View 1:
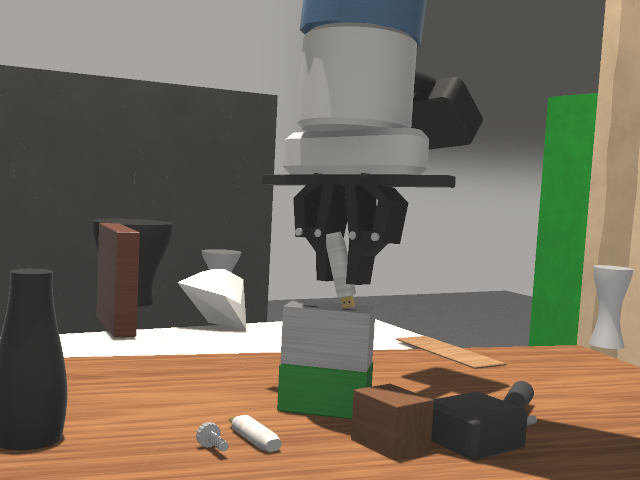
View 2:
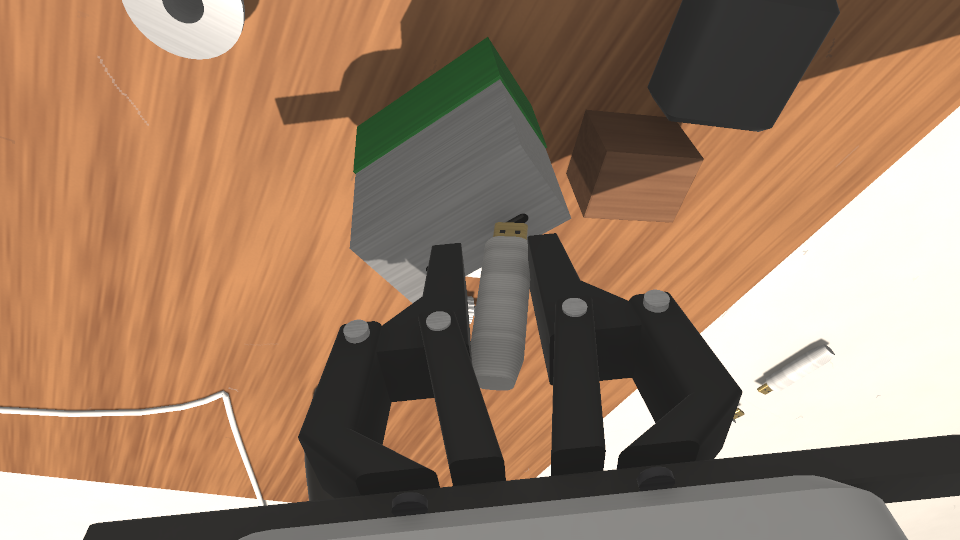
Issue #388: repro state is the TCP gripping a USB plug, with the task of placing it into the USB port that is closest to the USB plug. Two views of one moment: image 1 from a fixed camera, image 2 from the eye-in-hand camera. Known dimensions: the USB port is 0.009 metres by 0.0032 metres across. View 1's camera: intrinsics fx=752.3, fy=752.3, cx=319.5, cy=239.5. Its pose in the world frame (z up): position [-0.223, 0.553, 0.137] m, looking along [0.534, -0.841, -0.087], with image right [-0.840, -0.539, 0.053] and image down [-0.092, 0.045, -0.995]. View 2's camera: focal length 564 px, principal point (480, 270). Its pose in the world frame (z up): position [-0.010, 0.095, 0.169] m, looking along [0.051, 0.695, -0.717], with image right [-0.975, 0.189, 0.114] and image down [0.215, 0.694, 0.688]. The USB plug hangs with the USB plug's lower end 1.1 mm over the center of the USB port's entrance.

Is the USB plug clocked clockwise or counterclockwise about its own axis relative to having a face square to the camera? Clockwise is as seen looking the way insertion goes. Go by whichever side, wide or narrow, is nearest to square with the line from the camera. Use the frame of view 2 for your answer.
Counterclockwise
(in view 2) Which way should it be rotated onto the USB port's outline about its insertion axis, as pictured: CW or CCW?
CCW
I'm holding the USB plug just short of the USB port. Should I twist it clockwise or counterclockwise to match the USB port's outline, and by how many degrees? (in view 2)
Counterclockwise, 29 degrees.
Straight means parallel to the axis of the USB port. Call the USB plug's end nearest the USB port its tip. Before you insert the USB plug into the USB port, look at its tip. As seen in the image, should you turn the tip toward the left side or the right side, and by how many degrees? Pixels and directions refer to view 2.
The left side, 15 degrees
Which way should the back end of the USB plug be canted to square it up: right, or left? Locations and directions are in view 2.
It should be canted right.
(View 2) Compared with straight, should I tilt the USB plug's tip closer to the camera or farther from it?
Farther from the camera.
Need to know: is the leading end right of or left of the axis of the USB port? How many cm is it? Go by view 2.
Left, 0.03 cm
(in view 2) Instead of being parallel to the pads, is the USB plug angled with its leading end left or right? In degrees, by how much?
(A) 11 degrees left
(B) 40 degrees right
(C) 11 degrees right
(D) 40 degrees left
C
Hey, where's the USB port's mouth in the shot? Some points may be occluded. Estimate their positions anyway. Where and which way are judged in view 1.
(349, 309)
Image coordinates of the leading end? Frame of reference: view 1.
(349, 307)
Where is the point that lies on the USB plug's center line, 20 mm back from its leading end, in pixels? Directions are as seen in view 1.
(341, 273)
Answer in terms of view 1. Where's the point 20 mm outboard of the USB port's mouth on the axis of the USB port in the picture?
(351, 274)
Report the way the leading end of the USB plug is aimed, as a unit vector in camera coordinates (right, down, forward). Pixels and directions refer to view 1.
[0.21, 0.98, 0.03]
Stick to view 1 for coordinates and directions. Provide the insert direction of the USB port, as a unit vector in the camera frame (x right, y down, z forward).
[-0.05, 0.99, 0.09]
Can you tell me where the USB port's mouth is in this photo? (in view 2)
(512, 224)
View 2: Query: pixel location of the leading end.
(511, 225)
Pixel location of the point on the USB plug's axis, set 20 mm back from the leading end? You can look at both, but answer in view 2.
(503, 290)
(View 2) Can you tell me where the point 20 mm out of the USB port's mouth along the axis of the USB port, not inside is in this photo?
(525, 280)
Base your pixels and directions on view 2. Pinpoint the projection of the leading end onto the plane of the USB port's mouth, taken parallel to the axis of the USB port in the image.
(510, 222)
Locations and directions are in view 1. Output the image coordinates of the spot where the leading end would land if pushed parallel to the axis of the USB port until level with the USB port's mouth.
(349, 309)
